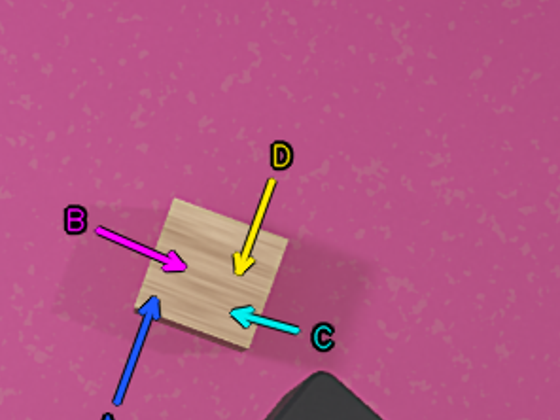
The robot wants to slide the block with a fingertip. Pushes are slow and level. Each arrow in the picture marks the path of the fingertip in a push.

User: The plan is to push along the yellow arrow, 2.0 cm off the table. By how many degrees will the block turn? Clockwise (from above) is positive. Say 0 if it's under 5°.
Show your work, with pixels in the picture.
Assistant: The push goes from (272, 181) to (239, 271).
In the picture, it goes mostly down.
The center of mass is at (208, 277).
The push's line passes right of the center of mass.
Pushing down, right of the center of mass, turns it clockwise.
Answer: 26
